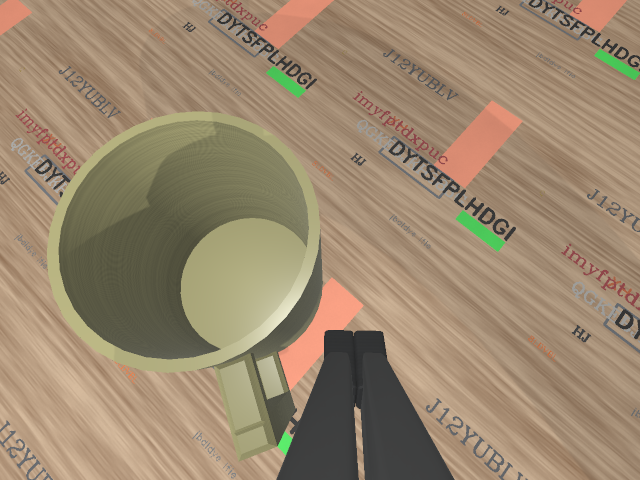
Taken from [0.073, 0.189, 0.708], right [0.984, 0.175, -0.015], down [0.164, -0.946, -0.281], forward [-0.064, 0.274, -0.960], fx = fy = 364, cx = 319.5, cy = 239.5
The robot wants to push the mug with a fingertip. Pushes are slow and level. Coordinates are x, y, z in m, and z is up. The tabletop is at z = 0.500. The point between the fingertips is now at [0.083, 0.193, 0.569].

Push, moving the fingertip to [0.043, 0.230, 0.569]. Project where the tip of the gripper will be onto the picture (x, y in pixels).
[267, 229]

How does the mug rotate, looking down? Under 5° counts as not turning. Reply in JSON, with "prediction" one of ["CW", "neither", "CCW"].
{"prediction": "CCW"}

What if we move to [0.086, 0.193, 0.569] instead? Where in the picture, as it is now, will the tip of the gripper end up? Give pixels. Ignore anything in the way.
[362, 343]

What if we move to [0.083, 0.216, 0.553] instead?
[358, 286]
